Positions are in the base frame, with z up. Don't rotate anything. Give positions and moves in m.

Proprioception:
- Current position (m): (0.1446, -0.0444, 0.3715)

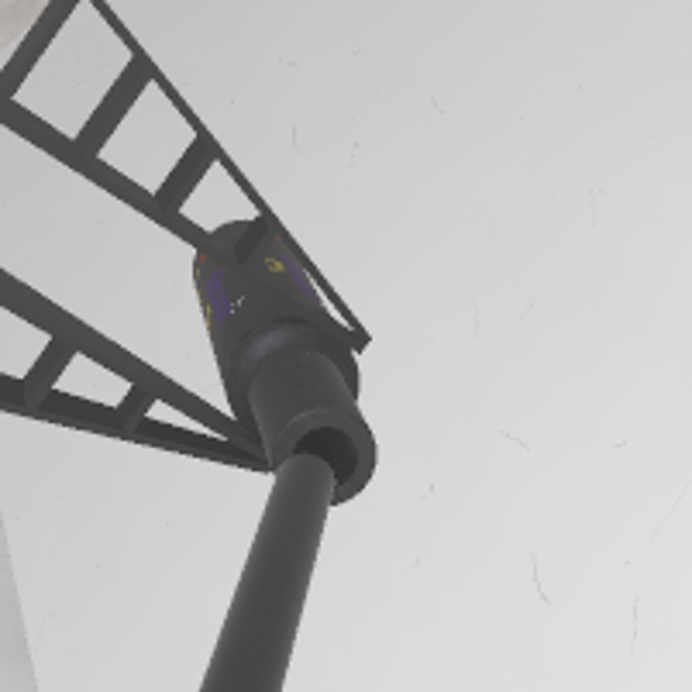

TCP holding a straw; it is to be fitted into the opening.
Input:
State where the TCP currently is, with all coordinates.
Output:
(0.1446, -0.0444, 0.3715)
